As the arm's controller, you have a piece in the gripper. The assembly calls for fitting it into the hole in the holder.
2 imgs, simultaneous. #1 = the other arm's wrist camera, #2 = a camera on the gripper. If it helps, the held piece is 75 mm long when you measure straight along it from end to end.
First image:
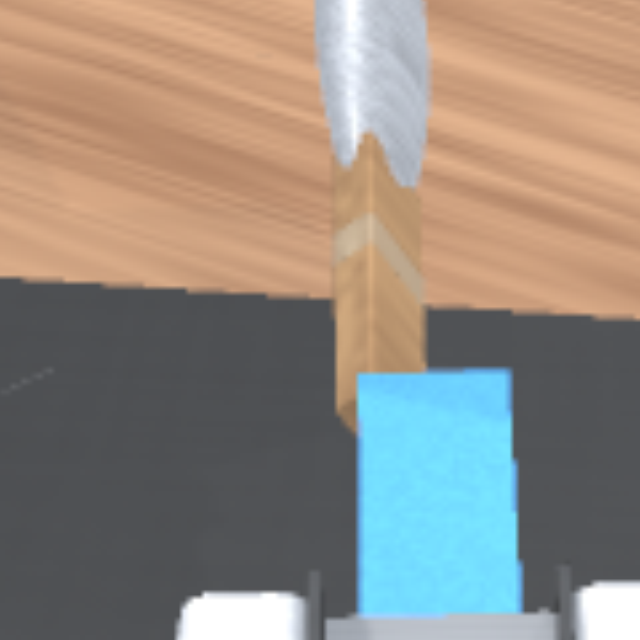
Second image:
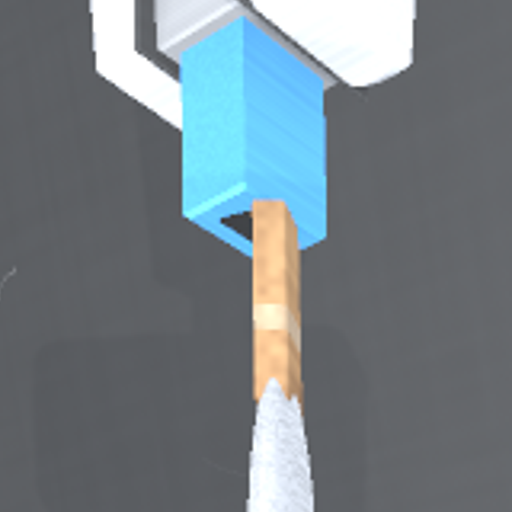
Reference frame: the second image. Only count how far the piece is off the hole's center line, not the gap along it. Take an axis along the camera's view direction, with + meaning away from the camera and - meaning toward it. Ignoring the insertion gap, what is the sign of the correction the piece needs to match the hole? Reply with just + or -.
+

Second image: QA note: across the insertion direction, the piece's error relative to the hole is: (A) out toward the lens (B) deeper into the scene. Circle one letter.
A

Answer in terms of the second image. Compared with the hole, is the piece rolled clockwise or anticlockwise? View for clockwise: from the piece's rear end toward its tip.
clockwise

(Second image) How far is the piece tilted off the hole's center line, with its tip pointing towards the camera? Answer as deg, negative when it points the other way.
-0.1
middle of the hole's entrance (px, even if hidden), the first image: [435, 435]
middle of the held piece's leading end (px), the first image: [378, 427]
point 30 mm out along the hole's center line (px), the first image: [422, 25]
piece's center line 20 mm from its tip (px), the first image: [374, 141]
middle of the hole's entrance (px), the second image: [256, 229]
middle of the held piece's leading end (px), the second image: [276, 216]
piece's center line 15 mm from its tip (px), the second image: [279, 382]
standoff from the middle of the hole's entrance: 0 mm
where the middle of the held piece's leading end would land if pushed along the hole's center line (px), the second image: [276, 215]
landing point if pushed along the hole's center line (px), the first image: [378, 429]

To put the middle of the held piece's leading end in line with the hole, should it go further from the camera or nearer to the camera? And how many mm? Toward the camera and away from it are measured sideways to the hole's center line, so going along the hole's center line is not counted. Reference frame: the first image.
0 mm
